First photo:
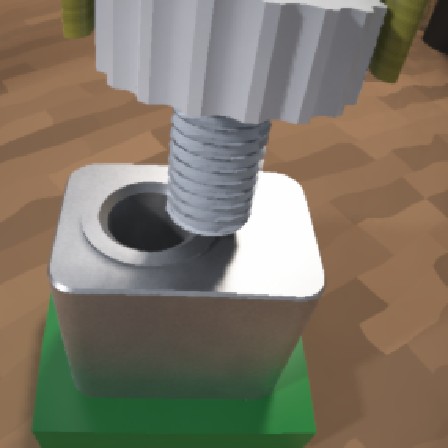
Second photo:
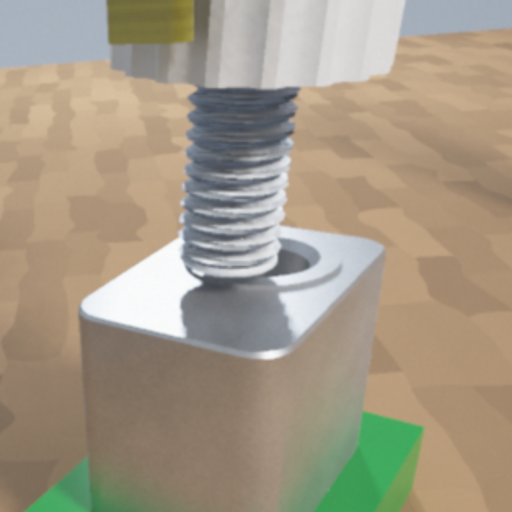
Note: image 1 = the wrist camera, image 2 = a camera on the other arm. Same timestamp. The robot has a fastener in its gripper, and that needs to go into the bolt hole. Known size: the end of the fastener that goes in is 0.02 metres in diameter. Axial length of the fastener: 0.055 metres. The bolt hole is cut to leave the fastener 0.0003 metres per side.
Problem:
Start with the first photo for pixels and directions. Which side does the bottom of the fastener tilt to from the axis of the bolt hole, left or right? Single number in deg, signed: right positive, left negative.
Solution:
1
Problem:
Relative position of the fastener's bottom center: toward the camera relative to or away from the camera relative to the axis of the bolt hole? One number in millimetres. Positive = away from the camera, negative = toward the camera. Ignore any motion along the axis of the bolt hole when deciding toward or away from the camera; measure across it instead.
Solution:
0
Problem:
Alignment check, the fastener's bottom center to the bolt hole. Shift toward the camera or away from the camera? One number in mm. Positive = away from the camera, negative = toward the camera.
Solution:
0
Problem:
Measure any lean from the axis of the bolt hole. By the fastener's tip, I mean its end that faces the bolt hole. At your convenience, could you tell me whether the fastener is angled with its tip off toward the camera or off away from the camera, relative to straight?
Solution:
Toward
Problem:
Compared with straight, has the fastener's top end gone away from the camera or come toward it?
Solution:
Away
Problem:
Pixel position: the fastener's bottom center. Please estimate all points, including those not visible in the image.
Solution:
[208, 209]
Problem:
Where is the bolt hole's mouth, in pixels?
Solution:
[150, 214]
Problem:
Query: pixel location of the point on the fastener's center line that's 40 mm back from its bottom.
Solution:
[232, 46]
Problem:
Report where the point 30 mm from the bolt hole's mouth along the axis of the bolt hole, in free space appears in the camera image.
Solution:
[156, 103]
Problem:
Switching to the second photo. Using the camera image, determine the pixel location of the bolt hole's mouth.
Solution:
[260, 255]
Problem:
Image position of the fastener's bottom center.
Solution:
[227, 259]
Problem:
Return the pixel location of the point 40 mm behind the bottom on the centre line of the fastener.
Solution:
[248, 41]
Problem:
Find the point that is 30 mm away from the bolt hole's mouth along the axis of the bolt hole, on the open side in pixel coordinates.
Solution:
[269, 107]
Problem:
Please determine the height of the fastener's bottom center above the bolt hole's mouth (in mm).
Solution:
3 mm
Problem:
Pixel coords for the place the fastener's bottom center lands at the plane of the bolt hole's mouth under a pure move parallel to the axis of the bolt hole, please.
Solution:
[226, 275]
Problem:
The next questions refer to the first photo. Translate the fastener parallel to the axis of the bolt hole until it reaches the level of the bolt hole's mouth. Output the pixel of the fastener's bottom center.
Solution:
[207, 220]
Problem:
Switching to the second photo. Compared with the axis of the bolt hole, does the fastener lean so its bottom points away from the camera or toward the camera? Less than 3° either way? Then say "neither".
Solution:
neither
